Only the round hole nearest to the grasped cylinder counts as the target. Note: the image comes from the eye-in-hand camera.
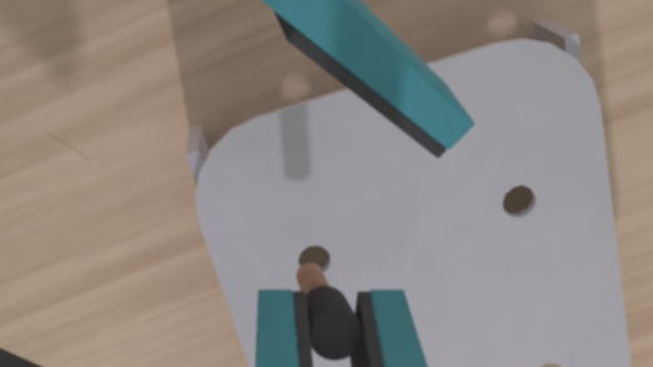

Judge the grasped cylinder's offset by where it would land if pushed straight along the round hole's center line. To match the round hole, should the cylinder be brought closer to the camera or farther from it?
Farther
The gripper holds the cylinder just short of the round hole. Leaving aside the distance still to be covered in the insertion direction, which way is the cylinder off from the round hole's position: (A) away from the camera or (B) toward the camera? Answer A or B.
B
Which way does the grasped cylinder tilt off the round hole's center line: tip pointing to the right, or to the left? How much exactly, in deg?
3° left
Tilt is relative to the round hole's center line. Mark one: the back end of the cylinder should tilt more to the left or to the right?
left
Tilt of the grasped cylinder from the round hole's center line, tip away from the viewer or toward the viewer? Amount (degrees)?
12° away
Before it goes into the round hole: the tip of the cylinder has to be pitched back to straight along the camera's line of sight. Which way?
Toward the lens
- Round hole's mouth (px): (314, 260)
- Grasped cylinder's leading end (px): (309, 275)
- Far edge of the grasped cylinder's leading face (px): (312, 288)
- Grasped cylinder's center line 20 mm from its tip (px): (318, 296)
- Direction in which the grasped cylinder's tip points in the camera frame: [-0.02, -0.26, 0.96]
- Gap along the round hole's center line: 12.4 mm
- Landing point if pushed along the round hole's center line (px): (304, 254)
